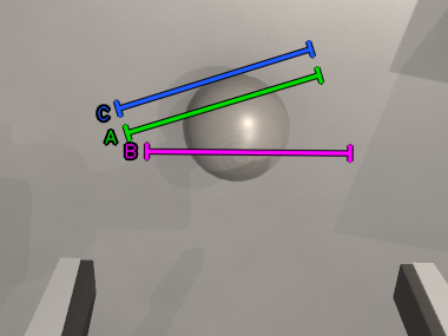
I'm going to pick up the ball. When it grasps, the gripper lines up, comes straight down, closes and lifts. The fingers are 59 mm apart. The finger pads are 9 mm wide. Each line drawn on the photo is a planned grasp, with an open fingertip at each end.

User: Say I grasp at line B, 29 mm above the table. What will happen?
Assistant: It slips out of the fingers as they lift.
